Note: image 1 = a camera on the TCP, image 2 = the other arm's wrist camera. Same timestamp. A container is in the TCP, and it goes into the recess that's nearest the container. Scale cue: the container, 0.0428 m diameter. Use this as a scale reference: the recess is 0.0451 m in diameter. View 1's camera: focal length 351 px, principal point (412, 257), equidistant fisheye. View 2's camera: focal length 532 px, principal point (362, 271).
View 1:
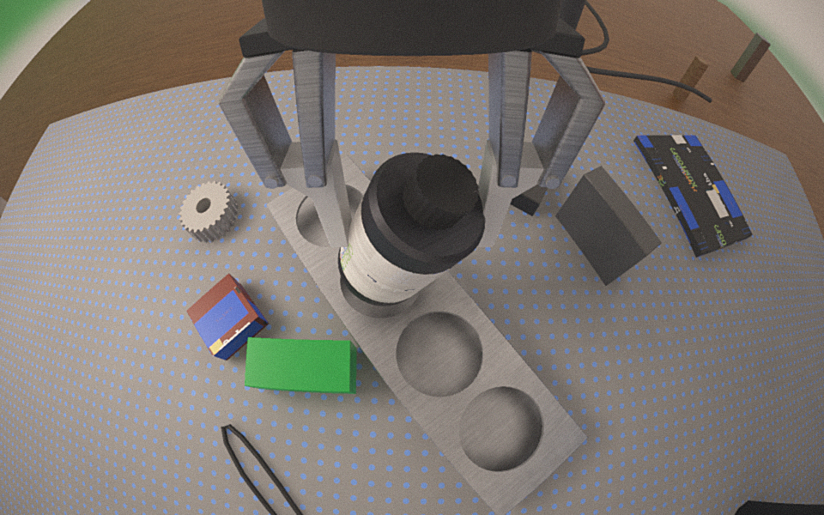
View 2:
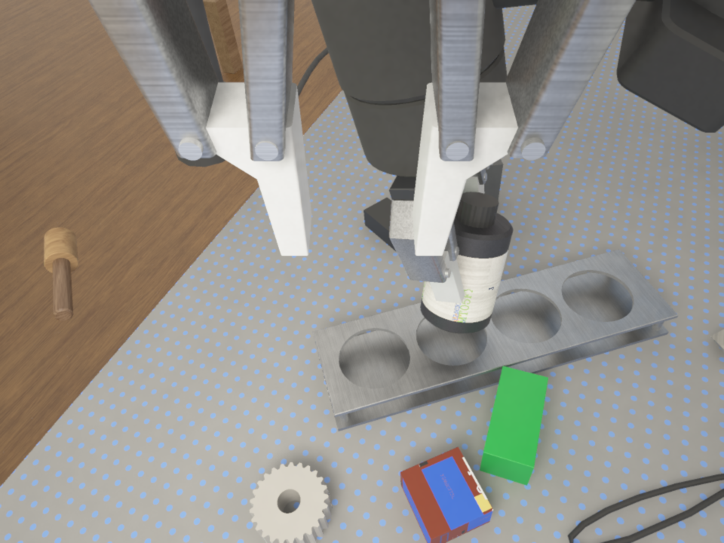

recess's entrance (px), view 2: (451, 335)
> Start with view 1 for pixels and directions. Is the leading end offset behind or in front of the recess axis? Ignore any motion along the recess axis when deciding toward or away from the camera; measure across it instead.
in front
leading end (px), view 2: (454, 314)
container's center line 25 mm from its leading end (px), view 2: (461, 279)
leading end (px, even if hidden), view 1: (380, 264)
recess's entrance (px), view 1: (380, 278)
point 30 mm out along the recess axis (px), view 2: (453, 305)
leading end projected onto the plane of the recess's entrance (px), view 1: (382, 279)
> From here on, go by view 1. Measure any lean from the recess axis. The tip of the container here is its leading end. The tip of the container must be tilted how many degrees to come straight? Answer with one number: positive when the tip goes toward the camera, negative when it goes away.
+6°
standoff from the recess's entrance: 21 mm
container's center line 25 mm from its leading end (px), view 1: (396, 245)
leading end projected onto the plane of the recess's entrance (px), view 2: (452, 334)
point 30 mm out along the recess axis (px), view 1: (377, 255)
